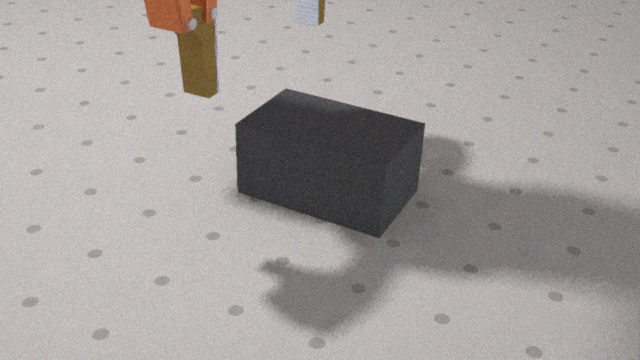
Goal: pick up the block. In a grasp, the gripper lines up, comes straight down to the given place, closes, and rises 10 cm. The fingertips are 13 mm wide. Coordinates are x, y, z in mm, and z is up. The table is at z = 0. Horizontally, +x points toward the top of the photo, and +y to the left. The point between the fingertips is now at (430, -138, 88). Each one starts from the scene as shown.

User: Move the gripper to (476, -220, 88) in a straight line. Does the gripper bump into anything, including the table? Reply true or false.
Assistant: false

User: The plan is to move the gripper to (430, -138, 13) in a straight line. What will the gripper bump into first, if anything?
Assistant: The block

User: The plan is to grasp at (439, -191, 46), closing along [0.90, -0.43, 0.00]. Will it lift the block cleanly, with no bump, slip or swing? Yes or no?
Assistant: No

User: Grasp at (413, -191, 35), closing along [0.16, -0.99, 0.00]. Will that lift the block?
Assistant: No

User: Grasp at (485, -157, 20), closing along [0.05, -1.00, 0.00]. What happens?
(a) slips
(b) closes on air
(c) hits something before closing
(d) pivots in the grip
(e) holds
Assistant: a

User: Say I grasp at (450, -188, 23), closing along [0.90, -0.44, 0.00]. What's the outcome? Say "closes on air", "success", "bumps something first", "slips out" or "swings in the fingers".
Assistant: success
